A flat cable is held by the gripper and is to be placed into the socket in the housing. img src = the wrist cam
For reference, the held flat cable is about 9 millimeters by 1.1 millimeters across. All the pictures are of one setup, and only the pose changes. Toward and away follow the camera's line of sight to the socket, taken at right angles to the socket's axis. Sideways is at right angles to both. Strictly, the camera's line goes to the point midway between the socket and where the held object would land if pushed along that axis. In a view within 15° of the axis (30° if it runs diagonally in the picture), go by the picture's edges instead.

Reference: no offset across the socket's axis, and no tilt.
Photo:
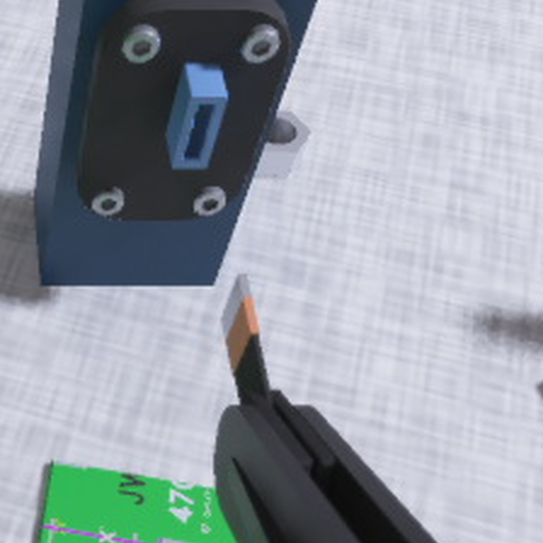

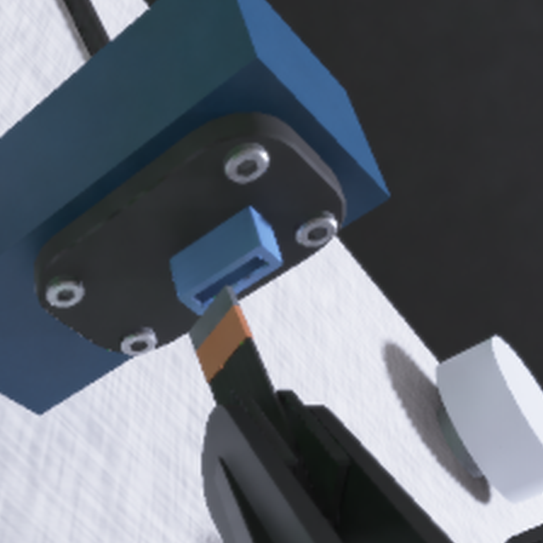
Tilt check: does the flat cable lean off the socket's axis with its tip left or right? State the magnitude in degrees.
5° left

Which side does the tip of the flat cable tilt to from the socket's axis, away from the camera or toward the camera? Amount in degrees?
5° away

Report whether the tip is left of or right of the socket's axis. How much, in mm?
3.5 mm left
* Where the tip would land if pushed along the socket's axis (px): (206,296)

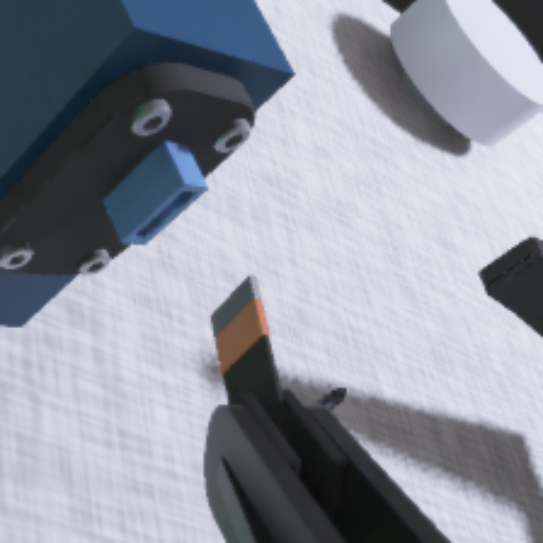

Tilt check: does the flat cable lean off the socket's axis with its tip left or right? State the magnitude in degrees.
10° right

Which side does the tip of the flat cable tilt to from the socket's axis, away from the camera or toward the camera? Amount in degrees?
19° away

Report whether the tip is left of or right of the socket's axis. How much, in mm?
3.6 mm right
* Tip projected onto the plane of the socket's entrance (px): (184,195)

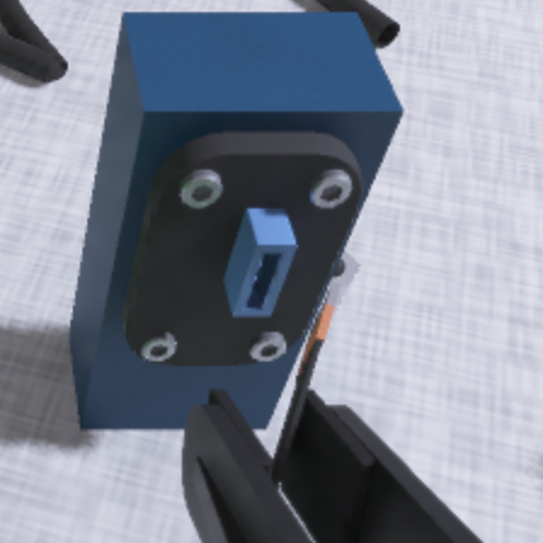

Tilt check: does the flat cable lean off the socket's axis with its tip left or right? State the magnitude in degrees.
23° right

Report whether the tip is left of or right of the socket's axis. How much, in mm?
6.6 mm right
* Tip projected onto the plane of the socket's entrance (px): (314,273)

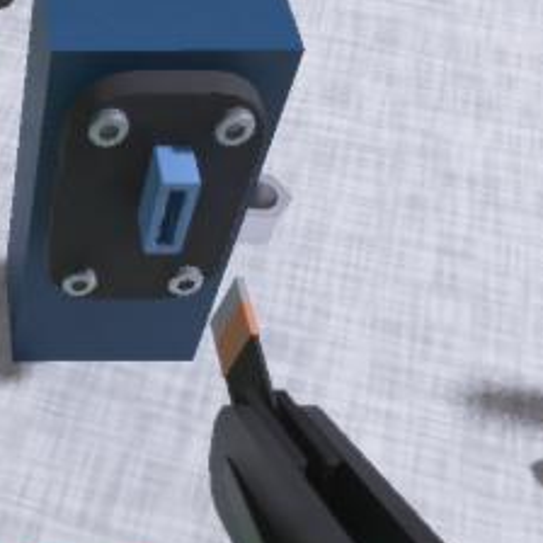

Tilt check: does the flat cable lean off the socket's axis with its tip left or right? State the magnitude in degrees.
1° left

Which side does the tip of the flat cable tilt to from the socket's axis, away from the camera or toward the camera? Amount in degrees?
1° away

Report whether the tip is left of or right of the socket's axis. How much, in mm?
4.9 mm right
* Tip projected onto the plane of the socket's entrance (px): (208,220)

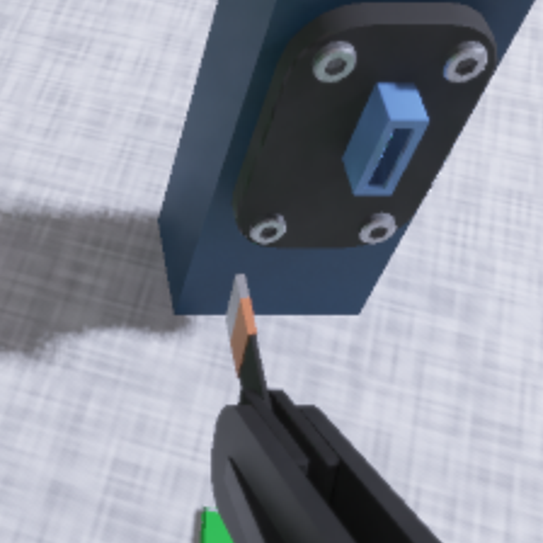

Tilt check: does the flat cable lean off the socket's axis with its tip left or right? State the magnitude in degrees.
0°

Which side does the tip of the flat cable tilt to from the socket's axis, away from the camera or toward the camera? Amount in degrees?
1° away

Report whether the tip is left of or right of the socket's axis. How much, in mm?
23.3 mm left
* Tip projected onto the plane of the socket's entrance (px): (213,197)

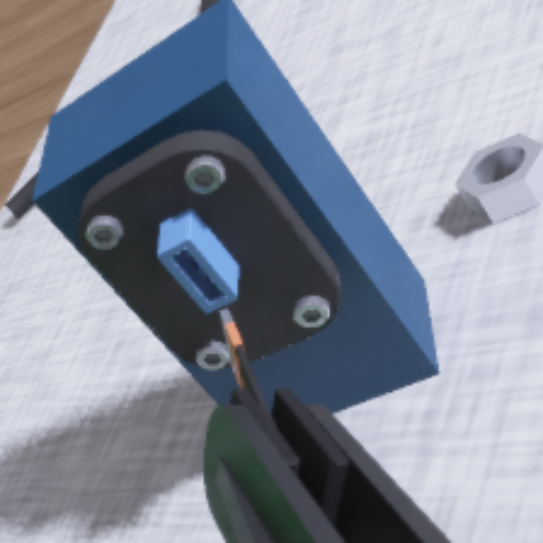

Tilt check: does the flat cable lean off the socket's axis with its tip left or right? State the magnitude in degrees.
11° left

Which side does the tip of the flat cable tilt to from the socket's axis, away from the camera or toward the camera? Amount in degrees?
14° away

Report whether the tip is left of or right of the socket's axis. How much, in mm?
4.6 mm right
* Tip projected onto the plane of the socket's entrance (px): (230,288)

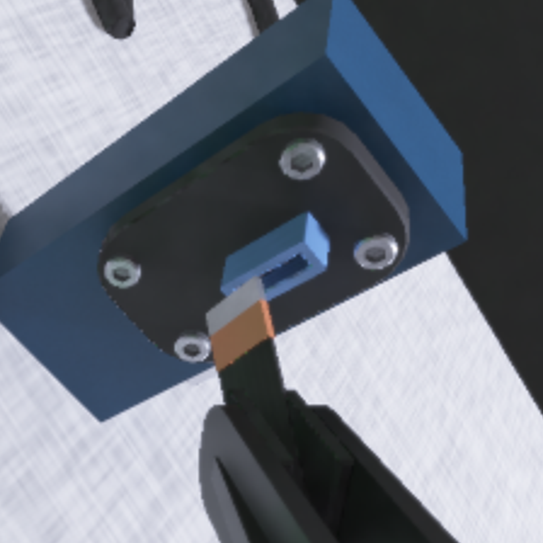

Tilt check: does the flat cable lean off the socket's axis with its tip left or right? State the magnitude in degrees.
17° left

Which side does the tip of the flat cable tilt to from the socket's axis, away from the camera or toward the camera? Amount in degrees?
13° toward

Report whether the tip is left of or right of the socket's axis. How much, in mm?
4.6 mm left
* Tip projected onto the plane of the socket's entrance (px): (237,269)
